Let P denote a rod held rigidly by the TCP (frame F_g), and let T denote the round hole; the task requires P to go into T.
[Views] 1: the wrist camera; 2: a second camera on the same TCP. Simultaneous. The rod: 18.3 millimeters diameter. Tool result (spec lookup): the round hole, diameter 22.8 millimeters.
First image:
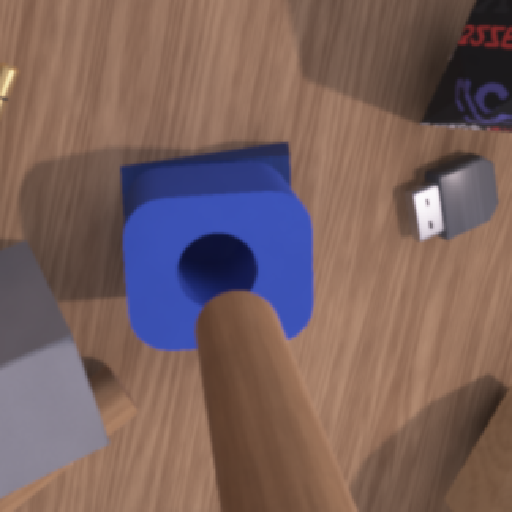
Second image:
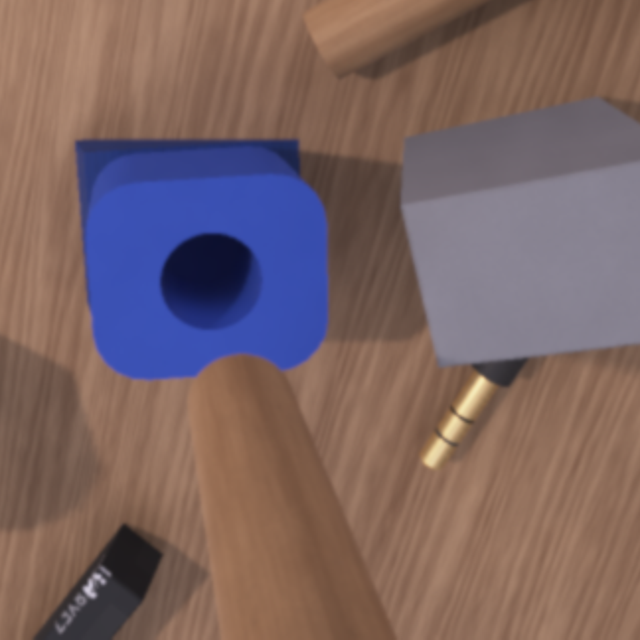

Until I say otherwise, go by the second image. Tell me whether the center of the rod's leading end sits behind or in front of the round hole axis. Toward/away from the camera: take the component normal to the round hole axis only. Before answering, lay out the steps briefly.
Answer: The second image: tip at [240, 403], round hole at [211, 281]
The first image: tip at [237, 330], round hole at [217, 271]
Let g be the gap along the axis, d the offset away from the second image's camera, and s the offset to the right in the second image
s ≈ -1.1 mm
In the second image it looks 21.1 mm out along the axis: 0.35 g + 0.94 d + 0.01 s = 21.1
In the first image it looks 13.0 mm out along the axis: 0.41 g - 0.91 d + 0.02 s = 13.0
Solving: g = 44.7 mm, d = 5.8 mm
Answer: Behind
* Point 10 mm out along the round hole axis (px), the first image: [221, 286]
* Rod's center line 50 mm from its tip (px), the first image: [285, 505]
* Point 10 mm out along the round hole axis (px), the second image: [216, 298]
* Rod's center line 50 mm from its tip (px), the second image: [300, 618]
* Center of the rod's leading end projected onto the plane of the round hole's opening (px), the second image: [213, 307]
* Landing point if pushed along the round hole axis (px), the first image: [215, 251]
